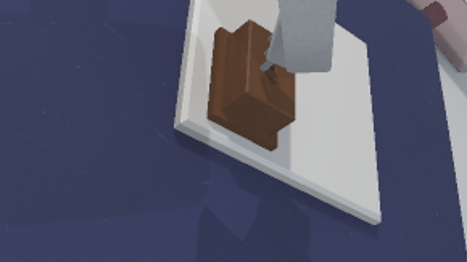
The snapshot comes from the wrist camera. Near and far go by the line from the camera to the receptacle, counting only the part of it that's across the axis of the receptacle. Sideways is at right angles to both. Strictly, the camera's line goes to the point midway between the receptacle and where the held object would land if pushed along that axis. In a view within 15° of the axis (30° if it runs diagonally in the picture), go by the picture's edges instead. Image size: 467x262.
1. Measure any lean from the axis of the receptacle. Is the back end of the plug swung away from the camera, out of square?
No
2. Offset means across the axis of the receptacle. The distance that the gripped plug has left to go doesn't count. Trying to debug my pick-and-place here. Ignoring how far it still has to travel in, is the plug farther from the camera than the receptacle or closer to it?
Closer
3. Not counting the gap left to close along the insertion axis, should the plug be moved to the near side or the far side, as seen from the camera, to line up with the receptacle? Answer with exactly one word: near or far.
far
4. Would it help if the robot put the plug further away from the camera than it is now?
Yes
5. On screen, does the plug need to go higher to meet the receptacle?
No
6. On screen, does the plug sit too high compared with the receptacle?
Yes
